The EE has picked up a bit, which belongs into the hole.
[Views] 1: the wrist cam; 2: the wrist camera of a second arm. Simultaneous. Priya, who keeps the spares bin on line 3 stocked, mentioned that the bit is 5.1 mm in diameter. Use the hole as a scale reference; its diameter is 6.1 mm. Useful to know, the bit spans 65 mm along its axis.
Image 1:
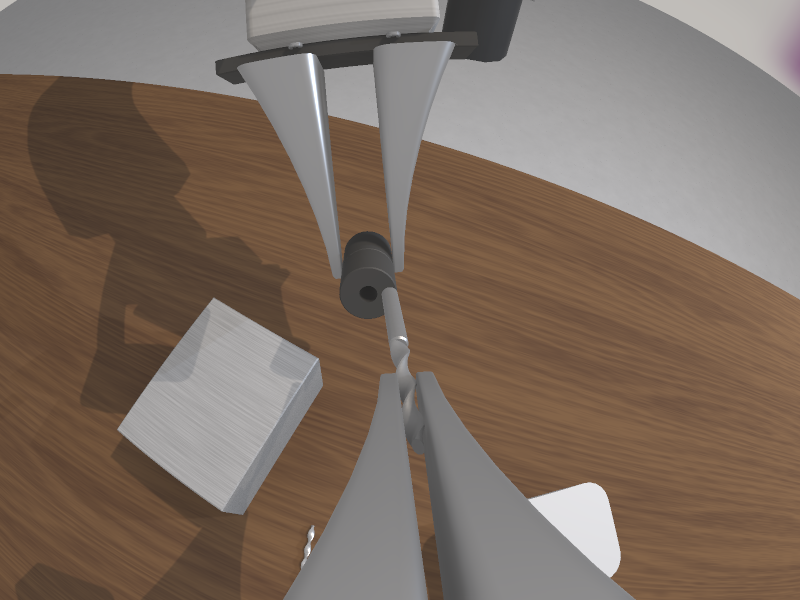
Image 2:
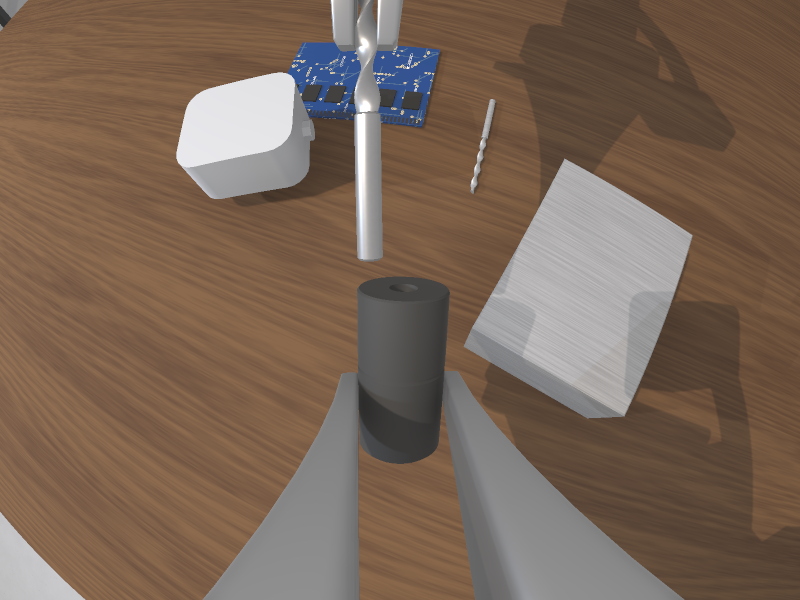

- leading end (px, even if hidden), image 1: [389, 293]
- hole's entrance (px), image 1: [368, 294]
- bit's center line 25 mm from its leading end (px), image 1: [397, 336]
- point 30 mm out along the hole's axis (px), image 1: [368, 342]
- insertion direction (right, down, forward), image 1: [-0.07, -0.45, 0.89]
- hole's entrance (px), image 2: [403, 287]
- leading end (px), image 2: [370, 259]
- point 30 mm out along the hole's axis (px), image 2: [407, 142]
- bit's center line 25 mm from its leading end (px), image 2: [367, 133]
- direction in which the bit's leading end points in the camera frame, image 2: [0.01, 0.96, 0.28]
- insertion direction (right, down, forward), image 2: [-0.03, 0.95, 0.30]
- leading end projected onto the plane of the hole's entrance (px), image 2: [369, 291]
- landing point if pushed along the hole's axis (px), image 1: [388, 285]
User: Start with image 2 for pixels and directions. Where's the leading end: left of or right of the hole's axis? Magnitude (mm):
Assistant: 6.9 mm left
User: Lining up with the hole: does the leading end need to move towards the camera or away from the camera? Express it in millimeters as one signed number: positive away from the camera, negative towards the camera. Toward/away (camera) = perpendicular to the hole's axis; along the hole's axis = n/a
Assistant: +2.9
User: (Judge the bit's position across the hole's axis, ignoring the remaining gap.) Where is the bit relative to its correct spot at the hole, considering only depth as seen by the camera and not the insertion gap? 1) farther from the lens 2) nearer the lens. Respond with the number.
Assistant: 2
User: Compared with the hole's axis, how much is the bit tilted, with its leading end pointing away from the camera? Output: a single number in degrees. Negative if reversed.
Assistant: -1.6
